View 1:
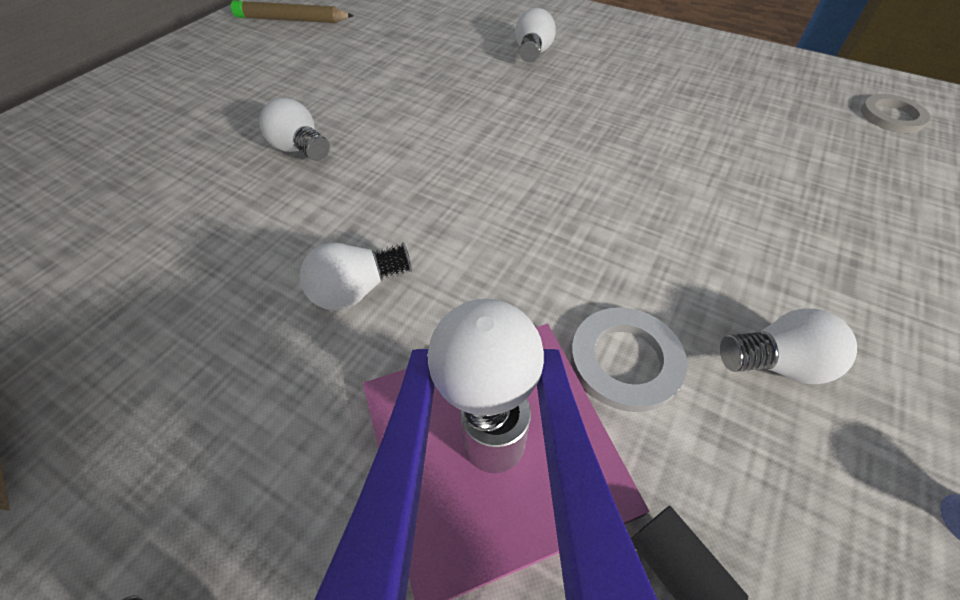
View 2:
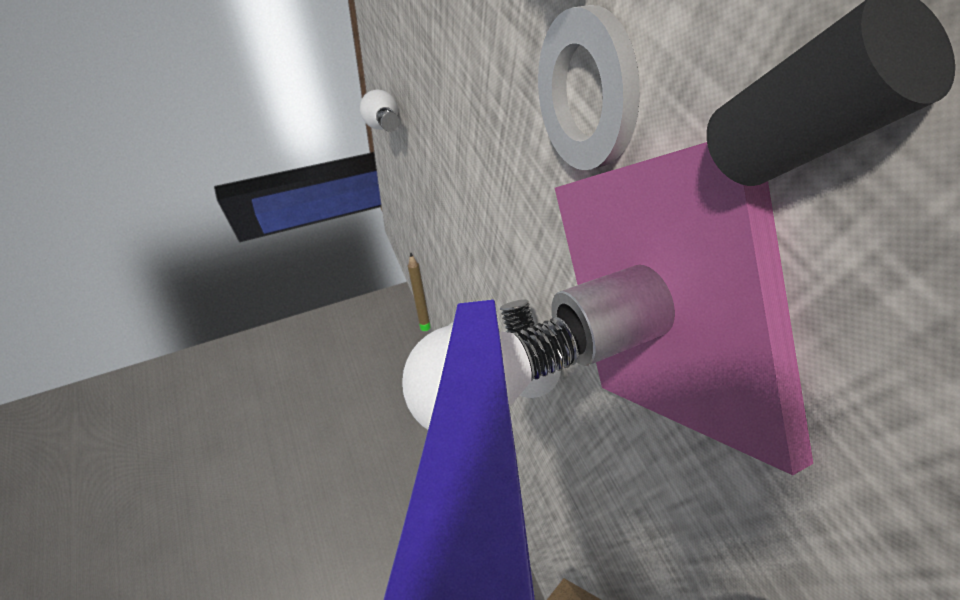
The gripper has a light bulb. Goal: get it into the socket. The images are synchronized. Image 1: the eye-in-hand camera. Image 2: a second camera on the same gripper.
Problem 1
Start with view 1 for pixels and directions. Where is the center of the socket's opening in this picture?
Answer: [495, 411]
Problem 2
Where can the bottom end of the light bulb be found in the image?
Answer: [486, 409]
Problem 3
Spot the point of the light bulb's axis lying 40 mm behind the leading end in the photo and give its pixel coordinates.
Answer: [485, 335]
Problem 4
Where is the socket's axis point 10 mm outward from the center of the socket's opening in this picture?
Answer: [496, 397]
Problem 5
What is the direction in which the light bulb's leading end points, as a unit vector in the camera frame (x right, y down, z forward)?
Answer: [0.01, 0.61, 0.79]
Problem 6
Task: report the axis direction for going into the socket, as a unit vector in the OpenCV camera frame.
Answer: [0.00, 0.60, 0.80]
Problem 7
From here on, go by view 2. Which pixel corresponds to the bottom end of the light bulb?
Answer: [565, 340]
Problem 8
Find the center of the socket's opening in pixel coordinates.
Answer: [570, 329]
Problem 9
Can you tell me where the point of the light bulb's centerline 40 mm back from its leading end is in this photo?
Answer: [424, 393]
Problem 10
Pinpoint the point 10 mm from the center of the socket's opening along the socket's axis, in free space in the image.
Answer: [538, 341]
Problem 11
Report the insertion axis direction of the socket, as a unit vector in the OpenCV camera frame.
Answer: [0.91, -0.30, 0.30]
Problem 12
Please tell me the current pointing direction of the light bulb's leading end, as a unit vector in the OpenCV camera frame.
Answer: [0.91, -0.30, 0.28]
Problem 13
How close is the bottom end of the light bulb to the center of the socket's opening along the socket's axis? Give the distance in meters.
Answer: 0.0021 m
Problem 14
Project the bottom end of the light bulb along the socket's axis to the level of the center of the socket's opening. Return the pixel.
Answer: [572, 338]
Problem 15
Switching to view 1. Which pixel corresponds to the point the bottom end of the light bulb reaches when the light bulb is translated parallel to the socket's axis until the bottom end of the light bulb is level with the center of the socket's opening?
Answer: [486, 412]
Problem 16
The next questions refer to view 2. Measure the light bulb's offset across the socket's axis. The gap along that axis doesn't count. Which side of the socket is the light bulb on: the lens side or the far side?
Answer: the far side
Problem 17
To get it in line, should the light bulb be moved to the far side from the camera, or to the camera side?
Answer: To the camera side, 1.5 mm.
